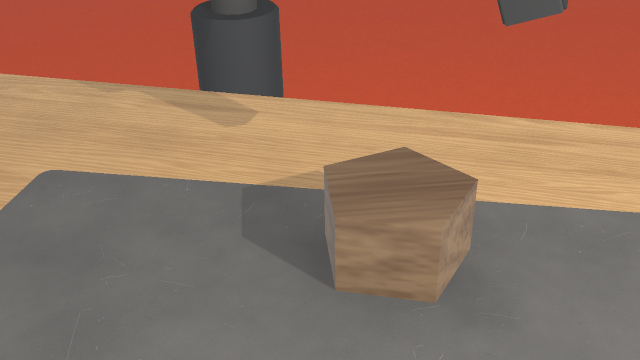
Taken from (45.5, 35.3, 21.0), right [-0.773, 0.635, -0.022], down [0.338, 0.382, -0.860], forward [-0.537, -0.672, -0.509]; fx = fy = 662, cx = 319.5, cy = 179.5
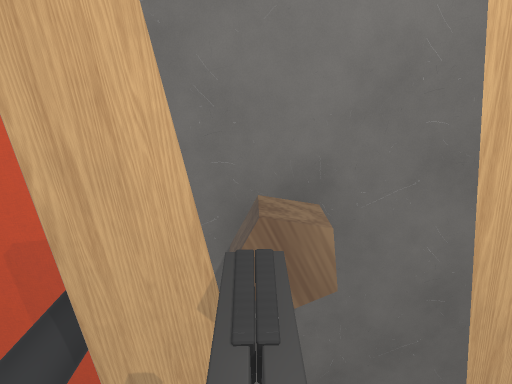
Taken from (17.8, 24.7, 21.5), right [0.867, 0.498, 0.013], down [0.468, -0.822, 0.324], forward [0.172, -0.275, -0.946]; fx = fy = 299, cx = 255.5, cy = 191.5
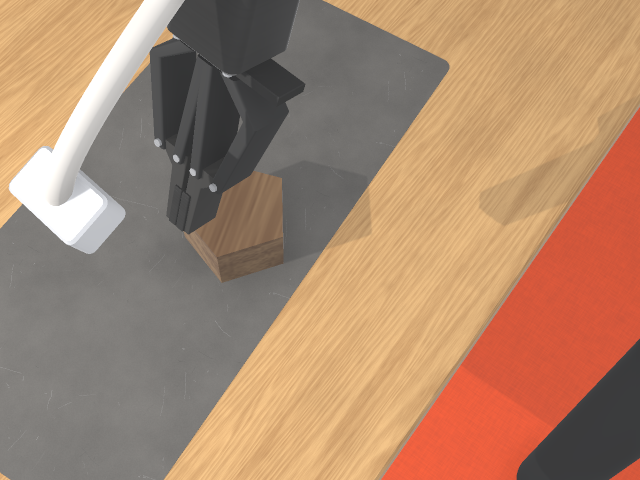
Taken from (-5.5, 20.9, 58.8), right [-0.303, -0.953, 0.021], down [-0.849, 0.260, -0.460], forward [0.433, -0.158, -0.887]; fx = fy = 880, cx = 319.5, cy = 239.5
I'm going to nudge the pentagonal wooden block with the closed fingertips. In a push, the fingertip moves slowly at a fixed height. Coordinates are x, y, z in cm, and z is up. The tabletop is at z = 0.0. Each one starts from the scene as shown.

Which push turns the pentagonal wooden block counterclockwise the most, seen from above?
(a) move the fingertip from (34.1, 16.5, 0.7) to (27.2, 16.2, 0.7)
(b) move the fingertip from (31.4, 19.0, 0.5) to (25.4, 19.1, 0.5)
(b)

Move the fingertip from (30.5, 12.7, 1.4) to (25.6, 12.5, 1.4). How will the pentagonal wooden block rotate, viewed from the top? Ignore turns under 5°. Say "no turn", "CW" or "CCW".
CW

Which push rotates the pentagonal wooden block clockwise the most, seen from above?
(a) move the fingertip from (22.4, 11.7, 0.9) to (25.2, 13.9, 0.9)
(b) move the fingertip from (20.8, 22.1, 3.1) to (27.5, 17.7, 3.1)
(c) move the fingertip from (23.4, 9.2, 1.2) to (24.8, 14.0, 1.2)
(b)

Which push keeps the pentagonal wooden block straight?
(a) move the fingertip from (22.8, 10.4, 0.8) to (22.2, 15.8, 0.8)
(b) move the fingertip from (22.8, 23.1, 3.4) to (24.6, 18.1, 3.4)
(b)
